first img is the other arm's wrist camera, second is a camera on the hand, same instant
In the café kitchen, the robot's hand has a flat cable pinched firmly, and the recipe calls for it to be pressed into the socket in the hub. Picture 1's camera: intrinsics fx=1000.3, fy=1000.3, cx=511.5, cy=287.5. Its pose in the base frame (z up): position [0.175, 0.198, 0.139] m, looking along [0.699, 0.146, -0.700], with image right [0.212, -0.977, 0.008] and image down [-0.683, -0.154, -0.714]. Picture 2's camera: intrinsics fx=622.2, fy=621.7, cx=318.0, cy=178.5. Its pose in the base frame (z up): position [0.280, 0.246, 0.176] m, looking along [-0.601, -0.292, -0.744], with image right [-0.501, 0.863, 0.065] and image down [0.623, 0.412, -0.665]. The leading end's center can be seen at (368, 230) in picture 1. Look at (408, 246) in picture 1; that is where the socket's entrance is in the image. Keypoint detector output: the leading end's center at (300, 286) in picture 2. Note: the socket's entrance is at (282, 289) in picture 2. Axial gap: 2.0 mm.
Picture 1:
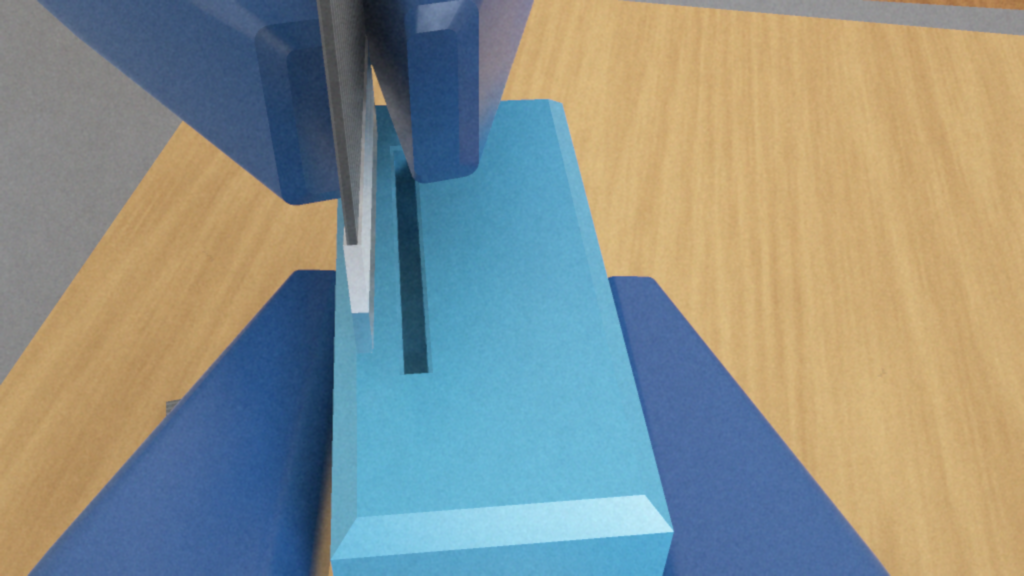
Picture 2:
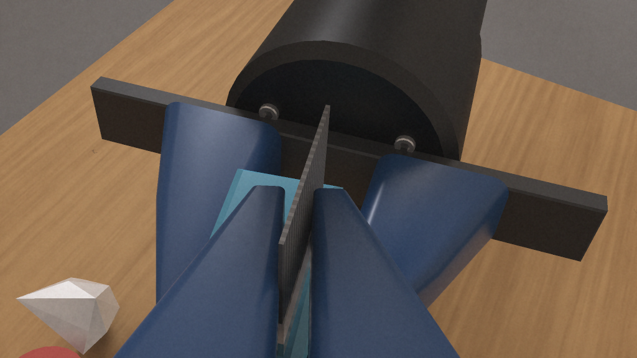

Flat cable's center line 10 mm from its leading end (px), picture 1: (357, 124)
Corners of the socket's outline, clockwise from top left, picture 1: (393, 147), (413, 147), (428, 370), (403, 371)
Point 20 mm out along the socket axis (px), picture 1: (396, 20)
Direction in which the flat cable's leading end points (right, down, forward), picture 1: [-0.02, 0.72, 0.70]
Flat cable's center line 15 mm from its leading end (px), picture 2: (303, 231)
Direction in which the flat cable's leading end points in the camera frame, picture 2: [-0.05, 0.67, 0.74]
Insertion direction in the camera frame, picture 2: [-0.04, 0.67, 0.74]
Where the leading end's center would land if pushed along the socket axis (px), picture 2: (300, 292)
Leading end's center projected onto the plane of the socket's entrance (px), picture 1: (370, 249)

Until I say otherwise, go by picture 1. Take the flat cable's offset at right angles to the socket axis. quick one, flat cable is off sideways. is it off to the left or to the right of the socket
to the left

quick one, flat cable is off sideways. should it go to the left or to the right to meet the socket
to the right

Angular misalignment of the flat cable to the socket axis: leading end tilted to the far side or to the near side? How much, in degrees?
0°

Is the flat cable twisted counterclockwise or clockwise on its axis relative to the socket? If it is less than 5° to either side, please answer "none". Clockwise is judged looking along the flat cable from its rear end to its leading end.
none

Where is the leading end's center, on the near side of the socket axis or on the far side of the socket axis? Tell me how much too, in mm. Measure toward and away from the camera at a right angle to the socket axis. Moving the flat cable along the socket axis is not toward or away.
0.1 mm to the near side

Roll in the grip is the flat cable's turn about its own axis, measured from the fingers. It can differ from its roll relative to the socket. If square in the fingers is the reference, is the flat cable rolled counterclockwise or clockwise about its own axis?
Clockwise

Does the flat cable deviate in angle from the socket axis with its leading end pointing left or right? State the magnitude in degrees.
0°
